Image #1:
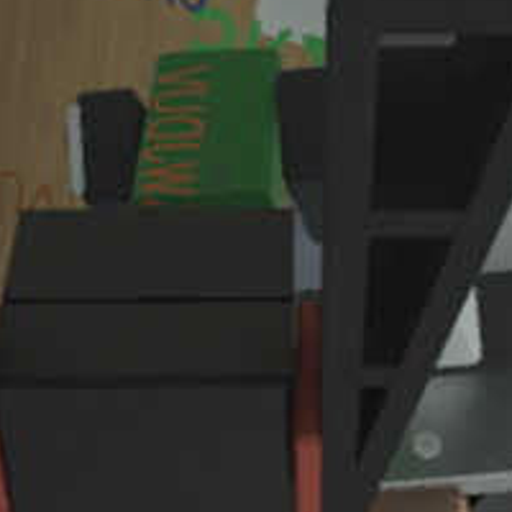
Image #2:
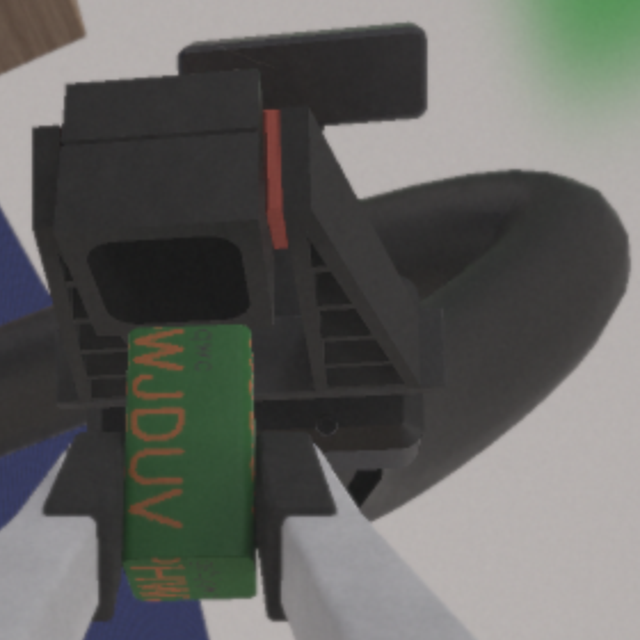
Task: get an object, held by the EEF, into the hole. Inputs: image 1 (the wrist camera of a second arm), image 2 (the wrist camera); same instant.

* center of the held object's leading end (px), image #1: [208, 254]
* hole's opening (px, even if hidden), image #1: [166, 313]
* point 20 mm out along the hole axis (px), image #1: [177, 194]
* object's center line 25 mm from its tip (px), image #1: [221, 125]
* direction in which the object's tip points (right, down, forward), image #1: [-0.01, 0.67, -0.74]
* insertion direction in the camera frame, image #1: [0.01, 0.68, -0.73]
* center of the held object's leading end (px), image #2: [193, 356]
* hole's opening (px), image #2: [170, 283]
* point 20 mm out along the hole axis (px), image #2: [166, 419]
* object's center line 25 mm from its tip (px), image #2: [192, 543]
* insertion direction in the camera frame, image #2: [0.02, -0.92, 0.39]
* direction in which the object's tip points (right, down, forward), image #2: [0.00, -0.91, 0.41]
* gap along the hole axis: 13 mm
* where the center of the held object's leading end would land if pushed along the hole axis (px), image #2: [195, 271]
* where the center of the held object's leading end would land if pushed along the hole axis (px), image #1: [203, 331]
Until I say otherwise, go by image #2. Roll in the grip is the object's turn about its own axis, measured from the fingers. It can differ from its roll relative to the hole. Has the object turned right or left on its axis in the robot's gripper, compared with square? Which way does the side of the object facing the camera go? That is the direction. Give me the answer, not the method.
left
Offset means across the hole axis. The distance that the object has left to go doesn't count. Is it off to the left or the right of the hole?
right
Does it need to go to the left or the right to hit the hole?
left
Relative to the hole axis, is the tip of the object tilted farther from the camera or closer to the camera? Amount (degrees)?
farther, 1°
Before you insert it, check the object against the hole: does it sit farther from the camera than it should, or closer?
Closer
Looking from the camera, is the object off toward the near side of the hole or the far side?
Near side
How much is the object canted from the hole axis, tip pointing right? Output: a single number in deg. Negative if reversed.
-1
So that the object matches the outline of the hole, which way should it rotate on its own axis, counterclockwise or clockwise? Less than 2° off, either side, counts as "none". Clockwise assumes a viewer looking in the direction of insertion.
counterclockwise
